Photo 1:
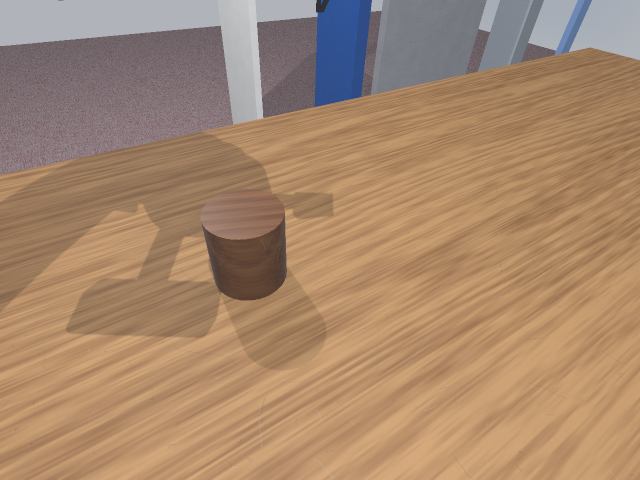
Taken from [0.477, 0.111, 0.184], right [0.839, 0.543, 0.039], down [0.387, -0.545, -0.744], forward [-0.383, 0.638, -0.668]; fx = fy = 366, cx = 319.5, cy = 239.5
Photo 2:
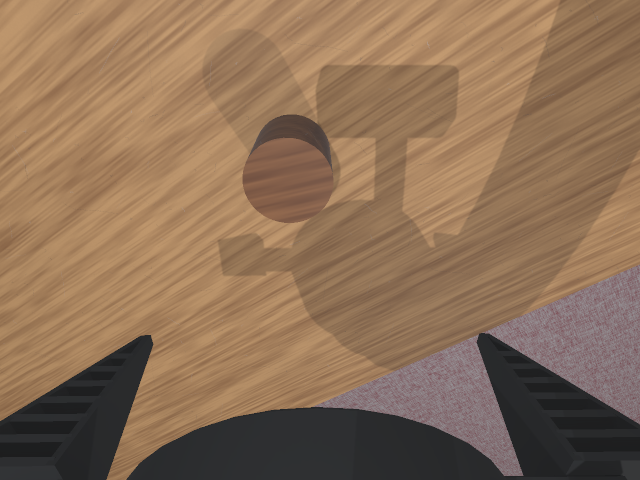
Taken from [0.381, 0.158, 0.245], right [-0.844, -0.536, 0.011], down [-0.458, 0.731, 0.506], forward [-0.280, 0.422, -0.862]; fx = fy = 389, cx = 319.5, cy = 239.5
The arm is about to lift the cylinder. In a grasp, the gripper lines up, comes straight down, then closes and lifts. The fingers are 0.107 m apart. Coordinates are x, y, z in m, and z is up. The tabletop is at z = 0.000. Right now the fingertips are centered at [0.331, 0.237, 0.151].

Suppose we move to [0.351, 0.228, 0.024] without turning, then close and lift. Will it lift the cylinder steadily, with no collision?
Yes
